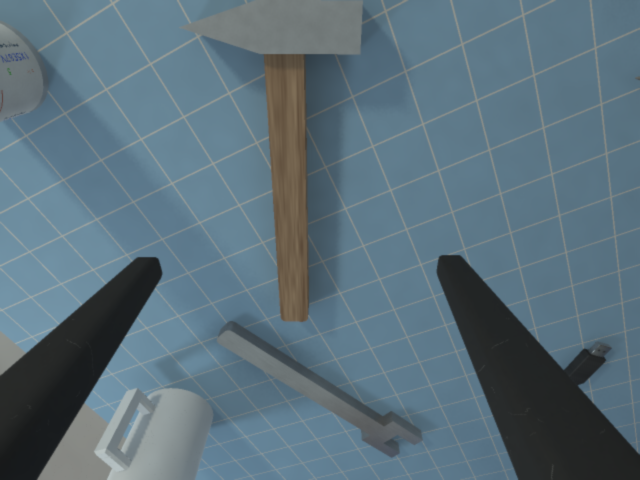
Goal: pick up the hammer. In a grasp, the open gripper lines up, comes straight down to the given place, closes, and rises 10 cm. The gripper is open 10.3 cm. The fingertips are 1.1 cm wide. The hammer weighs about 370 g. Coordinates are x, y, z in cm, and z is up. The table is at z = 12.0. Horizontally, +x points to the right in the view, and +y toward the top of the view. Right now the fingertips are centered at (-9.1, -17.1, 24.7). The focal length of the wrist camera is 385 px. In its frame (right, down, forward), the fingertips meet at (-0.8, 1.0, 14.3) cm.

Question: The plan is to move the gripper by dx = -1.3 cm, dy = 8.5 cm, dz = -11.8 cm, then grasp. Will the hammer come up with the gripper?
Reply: No

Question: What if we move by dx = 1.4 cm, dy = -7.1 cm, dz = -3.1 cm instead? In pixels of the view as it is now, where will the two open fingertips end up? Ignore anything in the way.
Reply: (236, 343) and (429, 344)

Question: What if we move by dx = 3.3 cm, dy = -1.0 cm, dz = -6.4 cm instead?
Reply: (272, 215) and (468, 213)

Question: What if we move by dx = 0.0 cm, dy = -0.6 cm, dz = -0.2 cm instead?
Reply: (166, 275) and (433, 274)

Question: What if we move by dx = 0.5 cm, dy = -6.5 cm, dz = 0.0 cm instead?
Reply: (201, 384) and (426, 385)

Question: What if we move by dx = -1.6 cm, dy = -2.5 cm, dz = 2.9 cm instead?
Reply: (99, 372) and (400, 373)

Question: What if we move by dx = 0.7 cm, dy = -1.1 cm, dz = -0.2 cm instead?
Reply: (186, 287) and (449, 286)

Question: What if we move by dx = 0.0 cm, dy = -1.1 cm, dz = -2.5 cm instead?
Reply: (187, 254) and (419, 252)

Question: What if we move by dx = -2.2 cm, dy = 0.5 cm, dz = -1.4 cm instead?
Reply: (117, 236) and (374, 234)
